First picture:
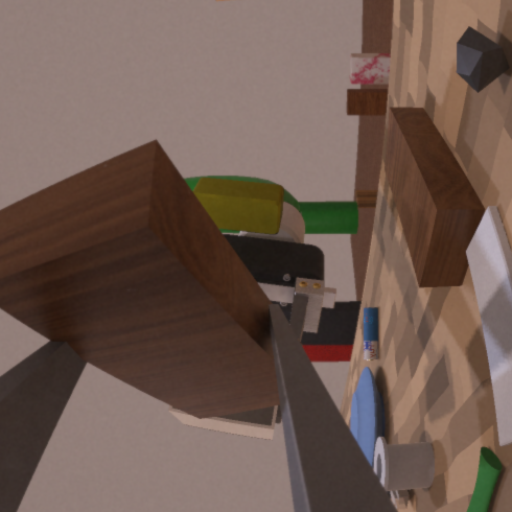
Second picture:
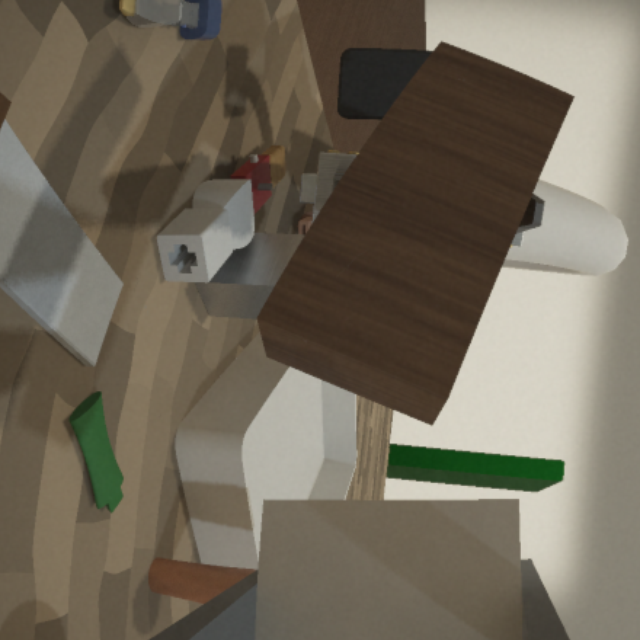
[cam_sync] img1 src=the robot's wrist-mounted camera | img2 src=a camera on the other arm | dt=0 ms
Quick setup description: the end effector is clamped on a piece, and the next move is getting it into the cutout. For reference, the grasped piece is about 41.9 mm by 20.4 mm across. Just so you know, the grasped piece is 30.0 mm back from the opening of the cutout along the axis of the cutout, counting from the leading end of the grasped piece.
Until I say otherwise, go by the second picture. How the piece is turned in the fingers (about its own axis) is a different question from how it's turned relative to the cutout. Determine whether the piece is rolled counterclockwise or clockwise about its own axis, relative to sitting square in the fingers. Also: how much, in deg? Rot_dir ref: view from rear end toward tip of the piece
2.4° counterclockwise
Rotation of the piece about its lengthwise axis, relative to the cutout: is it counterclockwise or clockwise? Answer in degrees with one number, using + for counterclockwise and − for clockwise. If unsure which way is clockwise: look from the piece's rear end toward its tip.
16.1
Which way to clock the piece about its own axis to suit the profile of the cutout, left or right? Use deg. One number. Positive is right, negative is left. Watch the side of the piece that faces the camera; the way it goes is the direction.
-16.1
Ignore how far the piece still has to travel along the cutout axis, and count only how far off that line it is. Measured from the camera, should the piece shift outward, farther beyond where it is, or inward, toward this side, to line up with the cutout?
Inward
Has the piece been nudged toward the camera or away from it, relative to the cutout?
Away from it
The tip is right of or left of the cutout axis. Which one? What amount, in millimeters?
11.4 mm left
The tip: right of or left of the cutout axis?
left
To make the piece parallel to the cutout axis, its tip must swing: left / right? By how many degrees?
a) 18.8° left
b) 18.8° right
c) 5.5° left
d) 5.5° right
b
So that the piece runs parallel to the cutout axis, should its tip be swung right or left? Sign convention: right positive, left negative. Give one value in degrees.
18.8
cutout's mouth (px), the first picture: [225, 394]
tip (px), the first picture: [250, 383]
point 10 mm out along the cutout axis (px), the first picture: [223, 388]
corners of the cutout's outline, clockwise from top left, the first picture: [182, 362], [278, 378], [271, 425], [171, 408]
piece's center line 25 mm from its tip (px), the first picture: [222, 361]
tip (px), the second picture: [349, 375]
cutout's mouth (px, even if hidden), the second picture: [397, 514]
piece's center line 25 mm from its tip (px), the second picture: [394, 281]
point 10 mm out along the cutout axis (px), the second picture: [399, 464]
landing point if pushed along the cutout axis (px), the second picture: [338, 515]
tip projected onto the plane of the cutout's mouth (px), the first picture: [252, 399]
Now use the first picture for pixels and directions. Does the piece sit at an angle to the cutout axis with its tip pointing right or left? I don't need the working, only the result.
right
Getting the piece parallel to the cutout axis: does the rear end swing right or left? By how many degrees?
19.0° right
